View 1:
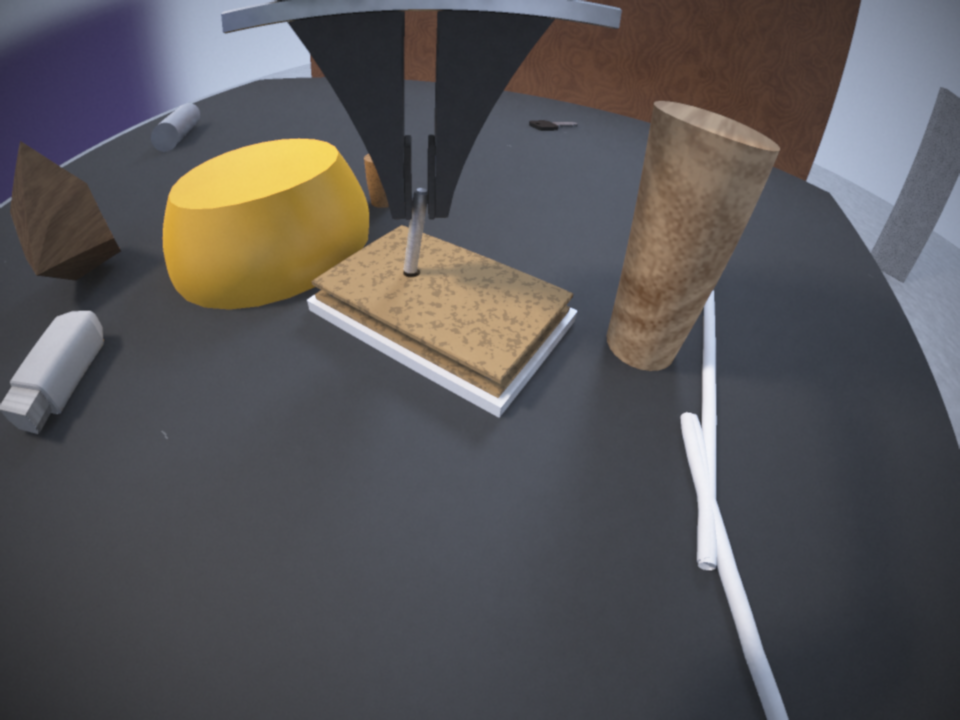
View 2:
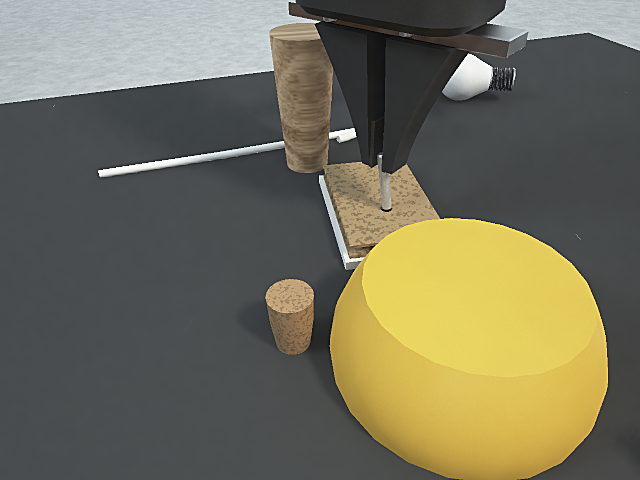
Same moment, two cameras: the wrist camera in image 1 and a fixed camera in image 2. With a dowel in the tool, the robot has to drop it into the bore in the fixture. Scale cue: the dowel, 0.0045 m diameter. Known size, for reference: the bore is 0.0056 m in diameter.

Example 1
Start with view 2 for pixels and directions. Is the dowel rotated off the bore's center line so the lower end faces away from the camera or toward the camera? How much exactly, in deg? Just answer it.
Toward, 3°
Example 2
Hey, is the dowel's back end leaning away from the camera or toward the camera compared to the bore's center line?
Away
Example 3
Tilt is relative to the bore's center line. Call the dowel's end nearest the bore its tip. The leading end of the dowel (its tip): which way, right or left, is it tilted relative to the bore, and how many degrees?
Right, 9°
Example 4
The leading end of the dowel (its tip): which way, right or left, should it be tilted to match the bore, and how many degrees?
Left, 9°
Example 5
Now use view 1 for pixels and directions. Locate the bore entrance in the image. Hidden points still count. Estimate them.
(411, 272)
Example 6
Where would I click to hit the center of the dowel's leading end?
(410, 271)
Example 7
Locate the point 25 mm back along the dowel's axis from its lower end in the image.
(419, 202)
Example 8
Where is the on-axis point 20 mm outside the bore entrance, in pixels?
(409, 219)
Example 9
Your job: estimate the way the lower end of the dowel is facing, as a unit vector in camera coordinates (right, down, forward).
[-0.20, 0.72, 0.66]
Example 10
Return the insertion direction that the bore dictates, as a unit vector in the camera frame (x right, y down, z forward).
[-0.06, 0.70, 0.72]
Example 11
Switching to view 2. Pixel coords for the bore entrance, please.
(386, 208)
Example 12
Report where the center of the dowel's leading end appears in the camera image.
(387, 208)
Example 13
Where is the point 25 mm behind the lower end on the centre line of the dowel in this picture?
(382, 161)
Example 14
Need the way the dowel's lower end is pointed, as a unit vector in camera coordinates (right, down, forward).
[0.16, 0.82, 0.55]
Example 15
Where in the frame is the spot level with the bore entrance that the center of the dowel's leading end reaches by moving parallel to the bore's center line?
(387, 209)
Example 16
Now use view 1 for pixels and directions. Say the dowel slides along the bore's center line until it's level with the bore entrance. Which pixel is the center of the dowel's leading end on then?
(410, 272)
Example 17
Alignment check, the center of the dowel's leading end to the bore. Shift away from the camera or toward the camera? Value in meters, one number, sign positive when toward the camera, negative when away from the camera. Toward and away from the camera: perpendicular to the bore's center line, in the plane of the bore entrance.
0.0002
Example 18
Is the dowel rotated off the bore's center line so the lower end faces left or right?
Left
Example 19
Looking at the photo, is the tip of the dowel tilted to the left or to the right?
To the left.
